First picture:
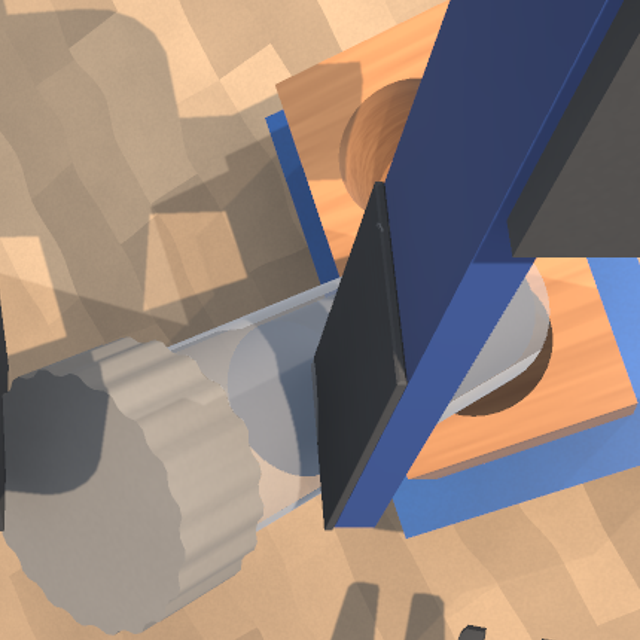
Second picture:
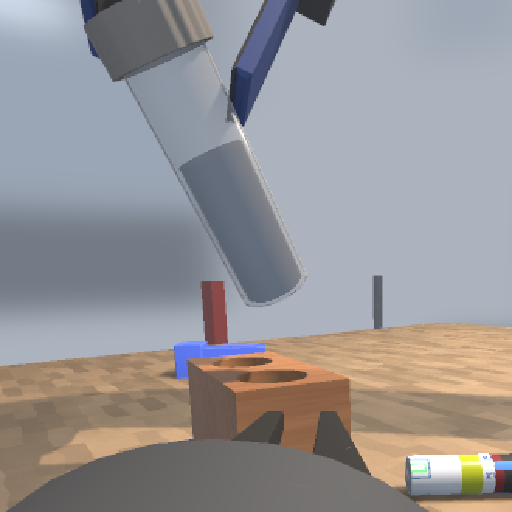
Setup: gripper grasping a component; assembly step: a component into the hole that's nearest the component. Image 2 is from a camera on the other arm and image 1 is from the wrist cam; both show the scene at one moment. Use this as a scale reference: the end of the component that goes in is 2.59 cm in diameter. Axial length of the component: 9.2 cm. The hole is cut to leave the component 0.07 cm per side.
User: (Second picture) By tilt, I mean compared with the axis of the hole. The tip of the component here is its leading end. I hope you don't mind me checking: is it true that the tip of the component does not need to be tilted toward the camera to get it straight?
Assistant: No
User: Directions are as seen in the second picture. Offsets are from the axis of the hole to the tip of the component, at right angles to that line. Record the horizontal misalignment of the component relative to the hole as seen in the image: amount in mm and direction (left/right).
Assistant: 3 mm right
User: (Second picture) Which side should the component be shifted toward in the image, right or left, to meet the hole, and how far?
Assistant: Left, 3 mm
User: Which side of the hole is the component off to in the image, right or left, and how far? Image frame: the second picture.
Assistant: Right, 3 mm
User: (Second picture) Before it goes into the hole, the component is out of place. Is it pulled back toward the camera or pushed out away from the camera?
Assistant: Pushed out
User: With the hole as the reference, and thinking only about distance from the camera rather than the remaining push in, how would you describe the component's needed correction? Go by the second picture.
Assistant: Closer to the camera
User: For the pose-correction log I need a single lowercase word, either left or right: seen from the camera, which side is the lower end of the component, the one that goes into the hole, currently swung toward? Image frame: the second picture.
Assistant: right
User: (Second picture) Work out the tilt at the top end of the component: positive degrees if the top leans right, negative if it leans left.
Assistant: -22°
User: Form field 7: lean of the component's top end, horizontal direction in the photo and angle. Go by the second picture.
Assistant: Left, 22°
